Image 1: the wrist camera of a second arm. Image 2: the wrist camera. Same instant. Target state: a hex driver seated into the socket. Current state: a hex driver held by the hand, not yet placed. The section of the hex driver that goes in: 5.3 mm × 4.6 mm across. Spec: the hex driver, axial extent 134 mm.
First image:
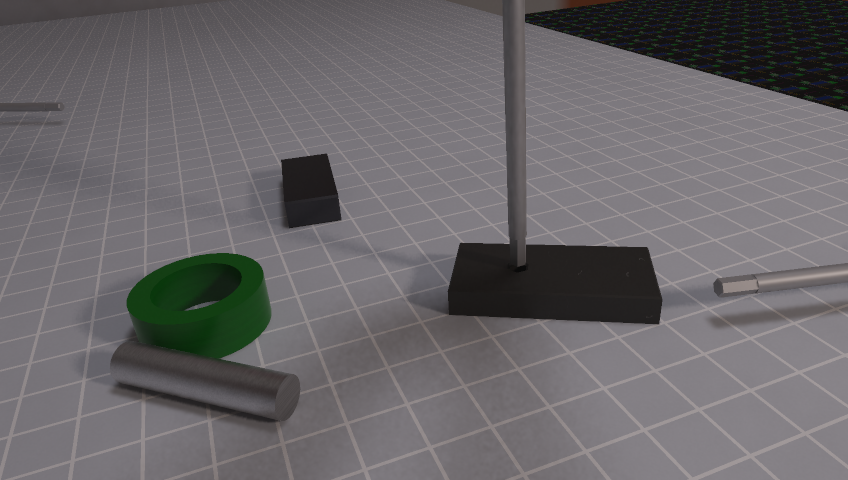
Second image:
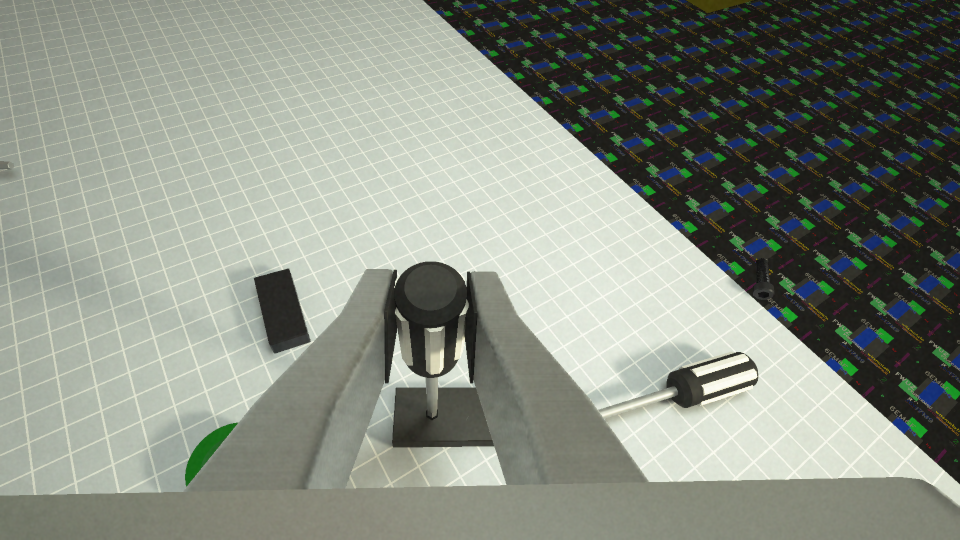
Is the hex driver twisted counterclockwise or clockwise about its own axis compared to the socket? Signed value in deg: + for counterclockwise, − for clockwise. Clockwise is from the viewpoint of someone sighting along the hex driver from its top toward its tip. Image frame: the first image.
0
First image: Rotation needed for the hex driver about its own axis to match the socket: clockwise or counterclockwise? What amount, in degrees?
0°
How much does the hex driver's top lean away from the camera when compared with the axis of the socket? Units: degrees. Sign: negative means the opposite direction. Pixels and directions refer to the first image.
-6
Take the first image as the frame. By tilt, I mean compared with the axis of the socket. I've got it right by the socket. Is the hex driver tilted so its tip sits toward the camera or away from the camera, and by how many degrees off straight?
Tip away from the camera, 6°
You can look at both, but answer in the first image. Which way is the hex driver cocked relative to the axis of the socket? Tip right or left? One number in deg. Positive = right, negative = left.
1
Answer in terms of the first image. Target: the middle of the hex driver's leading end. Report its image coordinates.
(518, 262)
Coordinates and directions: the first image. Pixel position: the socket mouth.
(517, 266)
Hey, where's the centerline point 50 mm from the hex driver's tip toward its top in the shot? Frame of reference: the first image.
(515, 106)
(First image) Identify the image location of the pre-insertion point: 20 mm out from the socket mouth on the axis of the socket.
(518, 206)
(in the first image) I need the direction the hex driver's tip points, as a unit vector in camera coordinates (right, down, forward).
[0.10, 0.83, 0.56]
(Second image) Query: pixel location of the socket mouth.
(432, 413)
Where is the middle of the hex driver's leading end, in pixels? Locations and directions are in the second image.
(432, 412)
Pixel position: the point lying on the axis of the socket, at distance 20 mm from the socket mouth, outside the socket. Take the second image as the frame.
(432, 398)
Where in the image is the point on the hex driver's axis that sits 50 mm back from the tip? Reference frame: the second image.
(431, 382)
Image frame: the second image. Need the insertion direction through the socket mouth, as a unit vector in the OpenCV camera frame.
[-0.09, 0.60, 0.79]
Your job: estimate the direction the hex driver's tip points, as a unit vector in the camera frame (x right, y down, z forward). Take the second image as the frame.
[-0.08, 0.51, 0.85]
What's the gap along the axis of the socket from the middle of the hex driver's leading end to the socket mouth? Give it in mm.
1 mm
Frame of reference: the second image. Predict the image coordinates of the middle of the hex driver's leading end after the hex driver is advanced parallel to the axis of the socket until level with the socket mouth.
(432, 413)
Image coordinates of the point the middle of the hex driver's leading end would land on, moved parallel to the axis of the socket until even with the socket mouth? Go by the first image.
(518, 266)
